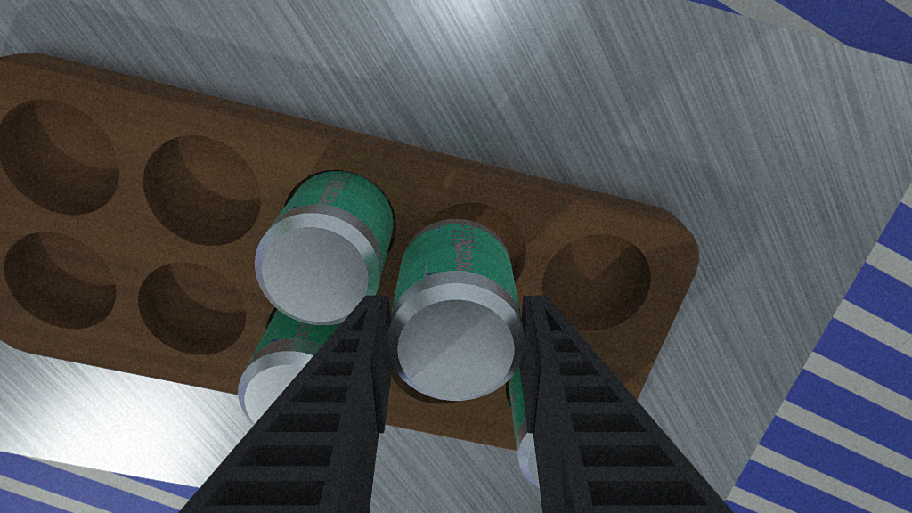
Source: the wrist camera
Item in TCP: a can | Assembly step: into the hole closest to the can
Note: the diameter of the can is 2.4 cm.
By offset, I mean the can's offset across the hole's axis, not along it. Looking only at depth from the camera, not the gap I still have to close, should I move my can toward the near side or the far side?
Toward the far side.
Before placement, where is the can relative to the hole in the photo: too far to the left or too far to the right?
It's too far to the left.
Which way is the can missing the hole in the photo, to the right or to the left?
It's missing it to the left.
